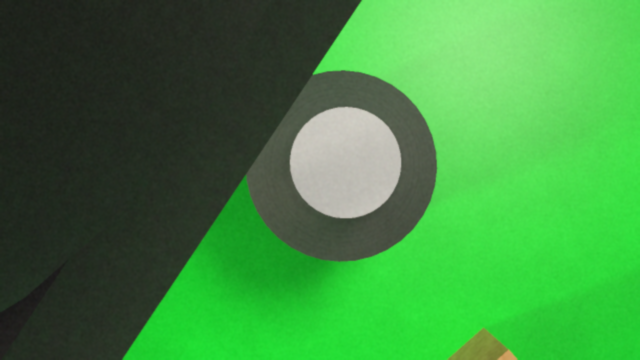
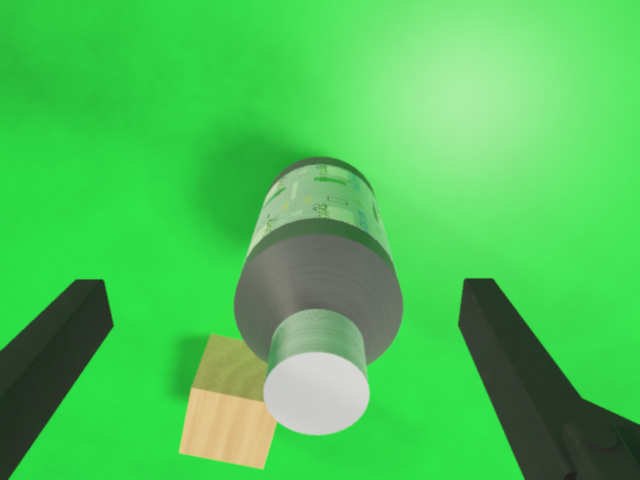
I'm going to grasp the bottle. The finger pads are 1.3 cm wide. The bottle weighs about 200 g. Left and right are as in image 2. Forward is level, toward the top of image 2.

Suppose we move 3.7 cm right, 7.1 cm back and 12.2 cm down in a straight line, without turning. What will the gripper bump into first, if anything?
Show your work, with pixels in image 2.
Path of the gripper's tip: (284, 303) to (377, 295)
Height above the table: 13.7 cm to 1.5 cm
After 8.2 cm, a finger hits the bottle at (236, 322).
Answer: The bottle
